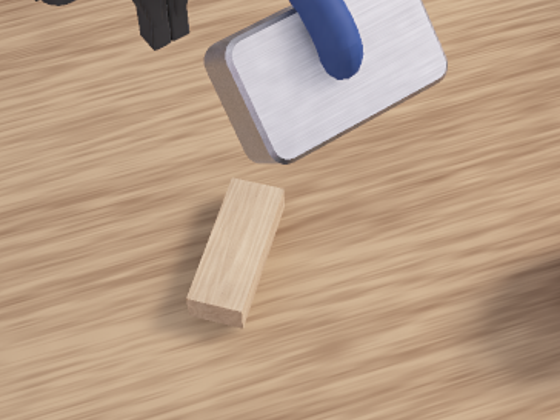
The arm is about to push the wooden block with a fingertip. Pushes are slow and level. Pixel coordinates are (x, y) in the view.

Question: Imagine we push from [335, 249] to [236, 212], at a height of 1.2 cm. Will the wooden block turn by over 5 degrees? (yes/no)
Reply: yes
